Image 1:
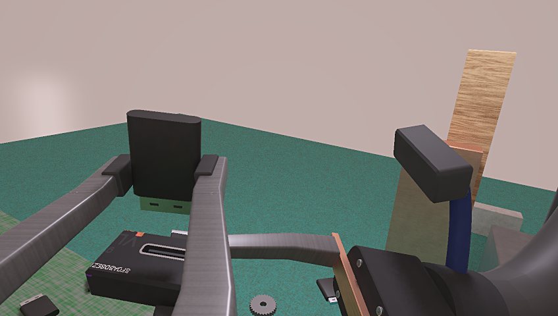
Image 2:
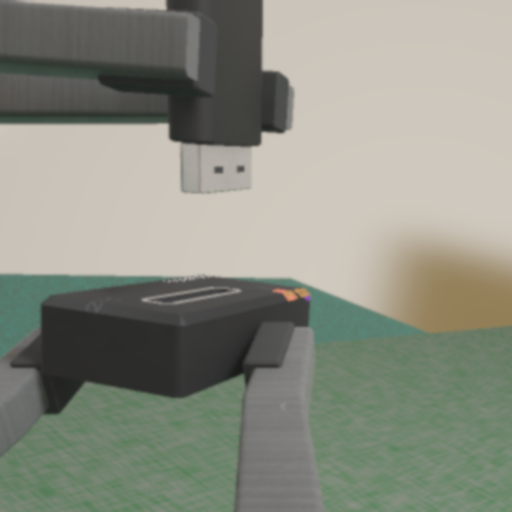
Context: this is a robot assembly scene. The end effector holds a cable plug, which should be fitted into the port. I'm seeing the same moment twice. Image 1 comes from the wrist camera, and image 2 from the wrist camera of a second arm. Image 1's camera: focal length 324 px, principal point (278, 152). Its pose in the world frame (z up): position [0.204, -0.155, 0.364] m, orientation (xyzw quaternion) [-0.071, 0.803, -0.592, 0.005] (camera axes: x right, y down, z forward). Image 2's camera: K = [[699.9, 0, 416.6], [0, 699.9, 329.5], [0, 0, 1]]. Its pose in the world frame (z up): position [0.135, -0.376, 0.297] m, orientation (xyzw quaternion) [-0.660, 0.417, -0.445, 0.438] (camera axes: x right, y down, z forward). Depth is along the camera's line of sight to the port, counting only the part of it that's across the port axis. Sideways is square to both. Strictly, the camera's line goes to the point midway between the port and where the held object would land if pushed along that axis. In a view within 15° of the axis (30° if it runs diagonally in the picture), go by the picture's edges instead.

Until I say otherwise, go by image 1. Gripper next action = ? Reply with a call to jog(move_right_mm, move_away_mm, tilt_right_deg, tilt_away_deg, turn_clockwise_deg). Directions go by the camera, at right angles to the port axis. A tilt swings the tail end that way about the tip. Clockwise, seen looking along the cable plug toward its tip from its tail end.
jog(-2.6, -4.4, -3, 2, 9)
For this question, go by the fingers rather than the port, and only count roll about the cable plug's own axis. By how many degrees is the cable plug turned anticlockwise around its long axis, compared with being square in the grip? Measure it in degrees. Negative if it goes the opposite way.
0
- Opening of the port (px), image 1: (167, 252)
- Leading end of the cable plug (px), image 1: (167, 209)
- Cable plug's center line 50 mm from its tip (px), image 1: (164, 118)
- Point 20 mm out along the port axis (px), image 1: (163, 221)
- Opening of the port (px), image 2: (195, 295)
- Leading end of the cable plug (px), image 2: (218, 190)
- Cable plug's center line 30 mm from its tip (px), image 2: (218, 40)
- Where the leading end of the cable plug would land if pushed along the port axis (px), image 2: (214, 297)
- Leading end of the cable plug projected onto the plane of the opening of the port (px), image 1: (171, 245)
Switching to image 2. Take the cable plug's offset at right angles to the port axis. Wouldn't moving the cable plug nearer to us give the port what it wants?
No
